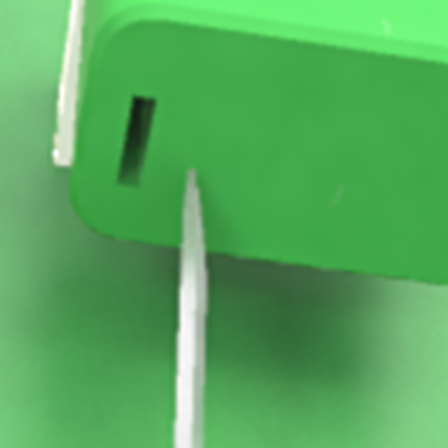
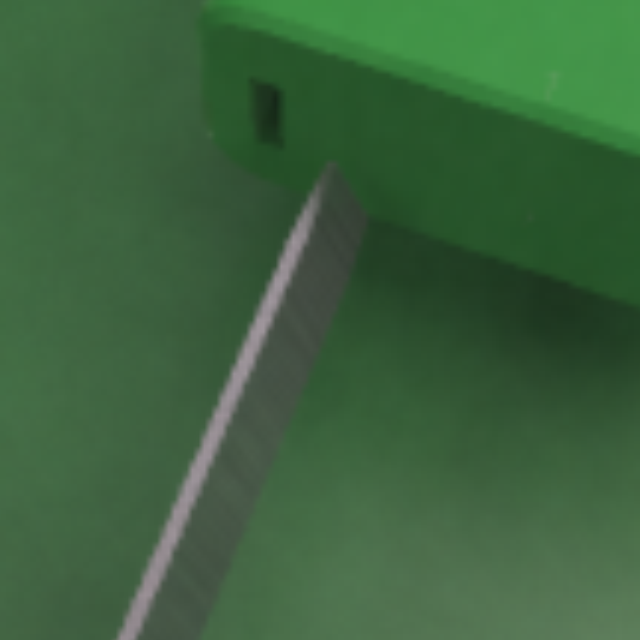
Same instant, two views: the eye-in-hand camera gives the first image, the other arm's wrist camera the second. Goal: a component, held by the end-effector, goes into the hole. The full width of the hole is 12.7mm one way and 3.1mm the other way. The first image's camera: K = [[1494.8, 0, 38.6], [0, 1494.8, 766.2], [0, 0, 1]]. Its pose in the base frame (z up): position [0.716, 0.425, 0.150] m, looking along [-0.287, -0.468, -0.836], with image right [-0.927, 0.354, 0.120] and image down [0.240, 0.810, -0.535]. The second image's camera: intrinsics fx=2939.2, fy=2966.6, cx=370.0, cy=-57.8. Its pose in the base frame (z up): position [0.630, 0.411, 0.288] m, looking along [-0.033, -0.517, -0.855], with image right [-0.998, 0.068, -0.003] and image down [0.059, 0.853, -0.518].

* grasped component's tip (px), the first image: (196, 205)
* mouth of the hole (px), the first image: (135, 142)
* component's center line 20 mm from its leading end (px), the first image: (193, 311)
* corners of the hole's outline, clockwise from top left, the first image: (132, 95), (157, 98), (139, 187), (115, 184)
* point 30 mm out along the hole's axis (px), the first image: (129, 301)
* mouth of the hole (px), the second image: (267, 114)
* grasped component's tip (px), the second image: (349, 190)
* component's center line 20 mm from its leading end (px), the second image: (272, 371)
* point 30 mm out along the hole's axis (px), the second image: (147, 387)
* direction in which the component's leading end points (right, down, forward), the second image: [0.36, -0.81, 0.46]
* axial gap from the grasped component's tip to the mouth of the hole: 1.8 mm
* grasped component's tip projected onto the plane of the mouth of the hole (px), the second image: (355, 174)
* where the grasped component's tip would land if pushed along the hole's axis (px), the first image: (196, 196)
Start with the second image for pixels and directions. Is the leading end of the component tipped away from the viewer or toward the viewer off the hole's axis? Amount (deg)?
1.5 degrees toward
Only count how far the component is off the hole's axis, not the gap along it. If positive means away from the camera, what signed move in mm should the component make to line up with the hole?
-4.5 mm
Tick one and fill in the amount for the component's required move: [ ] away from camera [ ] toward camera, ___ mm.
Toward camera, 4.5 mm
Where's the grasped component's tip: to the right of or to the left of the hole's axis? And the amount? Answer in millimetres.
10.2 mm right
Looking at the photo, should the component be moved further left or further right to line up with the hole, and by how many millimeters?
Further left, 10.2 mm
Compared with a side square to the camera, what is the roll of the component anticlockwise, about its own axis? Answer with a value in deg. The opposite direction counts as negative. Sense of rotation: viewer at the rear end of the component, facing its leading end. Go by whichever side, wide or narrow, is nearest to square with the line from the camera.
28.1
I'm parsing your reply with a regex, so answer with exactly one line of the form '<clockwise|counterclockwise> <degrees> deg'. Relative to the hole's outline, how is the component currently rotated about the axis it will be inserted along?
counterclockwise 17.5 deg
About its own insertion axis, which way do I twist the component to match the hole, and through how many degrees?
Clockwise, through 17.5 degrees.
